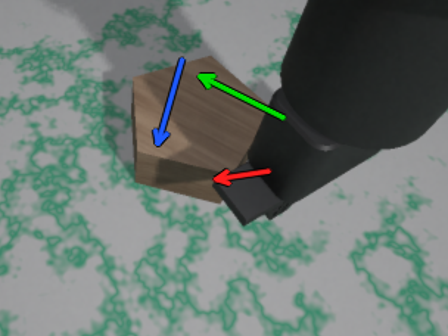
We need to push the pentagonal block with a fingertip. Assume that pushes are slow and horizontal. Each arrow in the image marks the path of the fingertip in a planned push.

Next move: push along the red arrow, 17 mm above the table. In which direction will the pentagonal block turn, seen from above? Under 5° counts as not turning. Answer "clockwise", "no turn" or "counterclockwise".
clockwise

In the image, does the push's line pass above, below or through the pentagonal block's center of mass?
Below it

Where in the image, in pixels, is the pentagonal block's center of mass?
[193, 128]

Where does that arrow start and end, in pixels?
From [268, 171] to [216, 179]
